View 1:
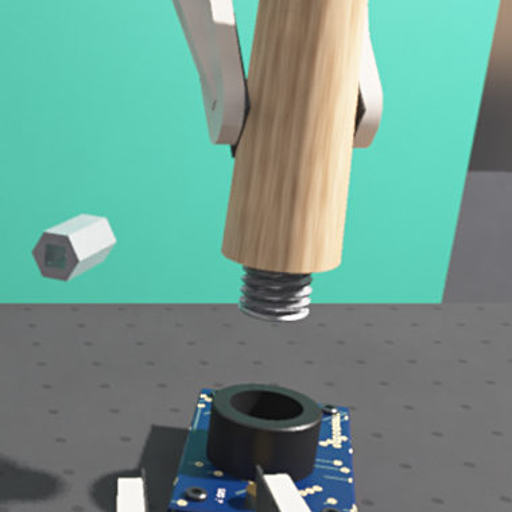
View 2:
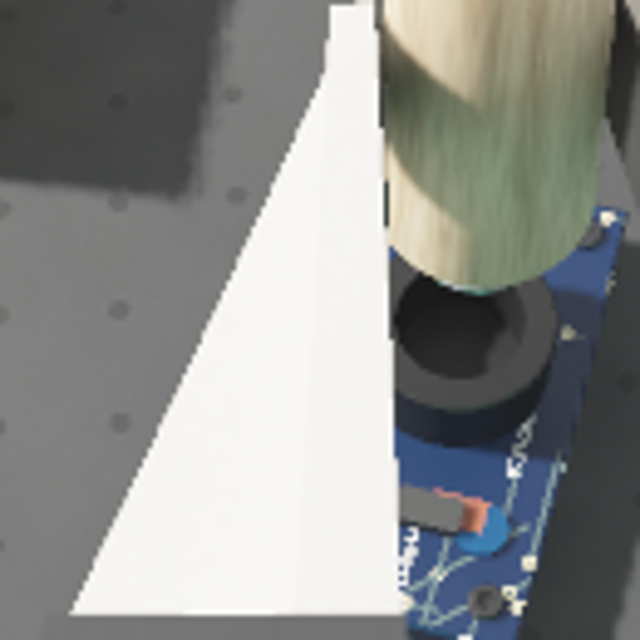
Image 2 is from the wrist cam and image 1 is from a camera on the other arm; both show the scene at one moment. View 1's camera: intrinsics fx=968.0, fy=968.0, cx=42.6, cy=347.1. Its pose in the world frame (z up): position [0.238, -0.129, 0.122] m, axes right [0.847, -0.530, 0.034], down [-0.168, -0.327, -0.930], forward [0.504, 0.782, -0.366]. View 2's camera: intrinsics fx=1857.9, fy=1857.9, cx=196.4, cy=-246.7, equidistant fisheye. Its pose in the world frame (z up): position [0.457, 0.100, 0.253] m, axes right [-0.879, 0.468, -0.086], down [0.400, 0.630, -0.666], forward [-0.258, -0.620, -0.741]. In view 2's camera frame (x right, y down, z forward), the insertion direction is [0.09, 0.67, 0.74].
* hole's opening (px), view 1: (266, 404)
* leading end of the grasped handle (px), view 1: (272, 311)
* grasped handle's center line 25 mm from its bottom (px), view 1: (286, 203)
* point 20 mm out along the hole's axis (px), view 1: (276, 325)
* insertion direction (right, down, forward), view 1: [-0.03, 0.93, 0.37]
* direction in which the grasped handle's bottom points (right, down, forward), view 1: [-0.03, 0.93, 0.37]
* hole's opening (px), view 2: (460, 319)
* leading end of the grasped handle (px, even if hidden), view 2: (479, 237)
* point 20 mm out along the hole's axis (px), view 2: (466, 252)
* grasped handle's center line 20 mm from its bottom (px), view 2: (486, 156)
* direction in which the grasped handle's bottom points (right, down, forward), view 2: [0.09, 0.67, 0.74]
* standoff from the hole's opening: 23.5 mm
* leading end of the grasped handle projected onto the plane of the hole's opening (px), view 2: (471, 317)
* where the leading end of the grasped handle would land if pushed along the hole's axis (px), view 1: (260, 405)
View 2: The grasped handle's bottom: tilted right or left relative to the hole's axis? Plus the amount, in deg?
0°
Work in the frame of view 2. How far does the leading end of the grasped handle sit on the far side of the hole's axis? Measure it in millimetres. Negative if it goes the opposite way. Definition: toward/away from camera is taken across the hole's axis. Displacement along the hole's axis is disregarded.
0.4
